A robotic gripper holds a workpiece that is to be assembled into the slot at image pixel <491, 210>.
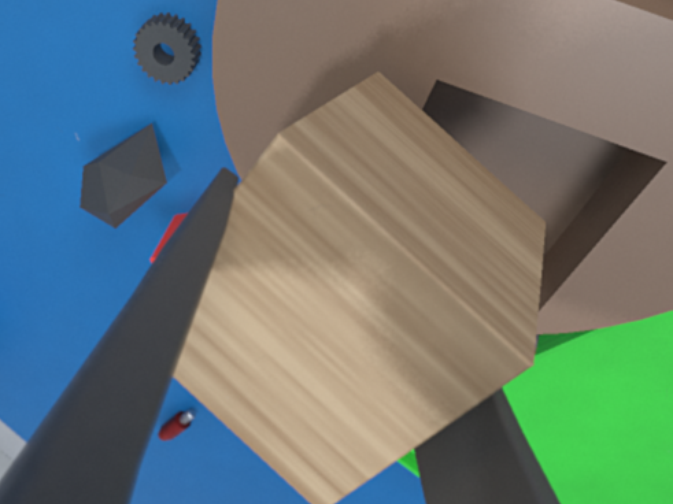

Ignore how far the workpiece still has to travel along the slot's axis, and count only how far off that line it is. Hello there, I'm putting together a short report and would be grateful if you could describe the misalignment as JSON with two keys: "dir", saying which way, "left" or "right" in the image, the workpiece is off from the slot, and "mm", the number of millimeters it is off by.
{"dir": "left", "mm": 29}

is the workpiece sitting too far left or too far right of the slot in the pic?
too far left

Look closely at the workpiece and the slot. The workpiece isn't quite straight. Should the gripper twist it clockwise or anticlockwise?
anticlockwise

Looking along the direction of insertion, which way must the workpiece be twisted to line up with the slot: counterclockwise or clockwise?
counterclockwise

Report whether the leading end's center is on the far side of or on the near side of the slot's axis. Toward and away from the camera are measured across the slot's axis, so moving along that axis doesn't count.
Near side

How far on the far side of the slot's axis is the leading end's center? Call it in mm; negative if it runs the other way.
-5

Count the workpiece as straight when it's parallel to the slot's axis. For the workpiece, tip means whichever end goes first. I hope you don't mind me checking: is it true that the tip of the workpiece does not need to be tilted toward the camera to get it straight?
No

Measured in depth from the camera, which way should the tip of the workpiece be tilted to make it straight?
Toward the camera

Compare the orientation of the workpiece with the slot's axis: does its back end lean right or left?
Left

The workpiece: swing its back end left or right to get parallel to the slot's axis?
Right
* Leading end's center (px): [386, 221]
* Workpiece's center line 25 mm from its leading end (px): [365, 252]
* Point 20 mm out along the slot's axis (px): [491, 252]
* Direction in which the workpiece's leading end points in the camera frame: [0.40, -0.41, 0.82]
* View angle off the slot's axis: 36°
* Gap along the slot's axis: 16 mm
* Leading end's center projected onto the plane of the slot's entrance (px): [393, 189]
